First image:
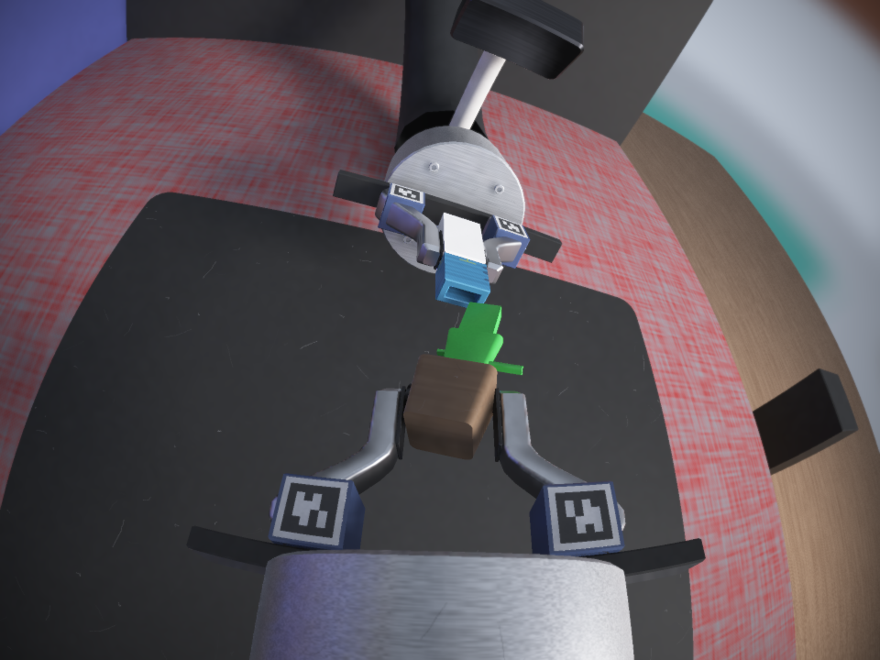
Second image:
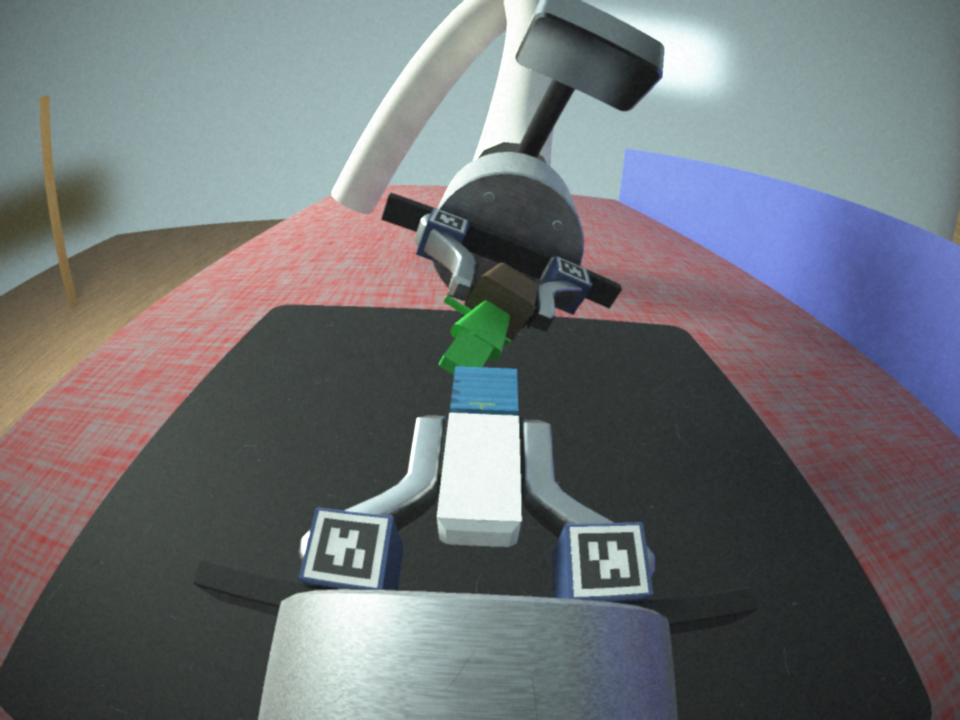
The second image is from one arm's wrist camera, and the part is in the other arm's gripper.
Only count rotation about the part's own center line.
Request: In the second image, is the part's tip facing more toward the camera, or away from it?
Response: Toward
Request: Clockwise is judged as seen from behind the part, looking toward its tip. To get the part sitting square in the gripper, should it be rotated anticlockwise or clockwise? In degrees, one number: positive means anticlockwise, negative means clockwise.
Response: -4
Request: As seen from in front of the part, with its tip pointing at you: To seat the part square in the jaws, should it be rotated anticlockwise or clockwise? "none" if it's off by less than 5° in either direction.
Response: none
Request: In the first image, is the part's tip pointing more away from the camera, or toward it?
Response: Away
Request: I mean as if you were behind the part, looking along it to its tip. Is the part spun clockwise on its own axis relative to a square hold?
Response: No
